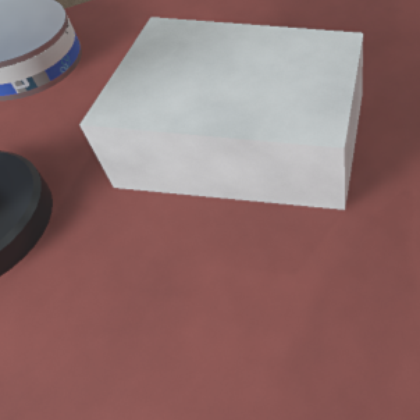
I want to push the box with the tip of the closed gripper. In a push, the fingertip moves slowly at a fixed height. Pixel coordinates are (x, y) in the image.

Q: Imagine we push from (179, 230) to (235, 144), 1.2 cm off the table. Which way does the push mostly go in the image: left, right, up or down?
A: up

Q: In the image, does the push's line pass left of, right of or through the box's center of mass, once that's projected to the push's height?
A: Through it

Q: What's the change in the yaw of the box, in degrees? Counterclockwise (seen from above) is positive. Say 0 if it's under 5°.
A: 0
